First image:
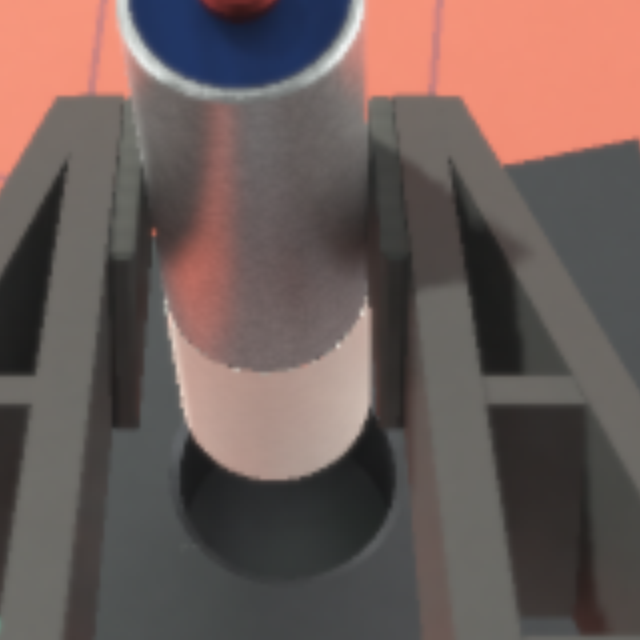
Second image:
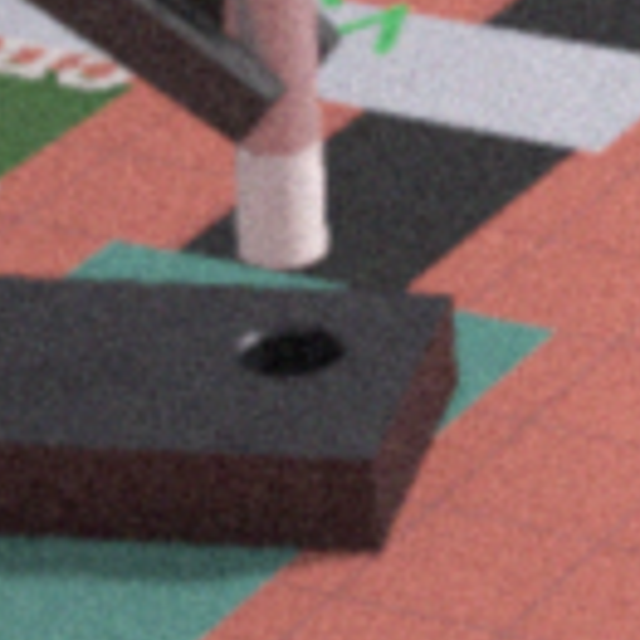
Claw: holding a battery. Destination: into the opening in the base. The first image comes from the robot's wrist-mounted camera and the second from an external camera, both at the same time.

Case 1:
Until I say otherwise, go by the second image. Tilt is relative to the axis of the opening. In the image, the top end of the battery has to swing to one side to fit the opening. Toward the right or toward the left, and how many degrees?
Toward the left, 2°
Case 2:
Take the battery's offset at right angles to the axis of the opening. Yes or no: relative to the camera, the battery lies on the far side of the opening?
Yes
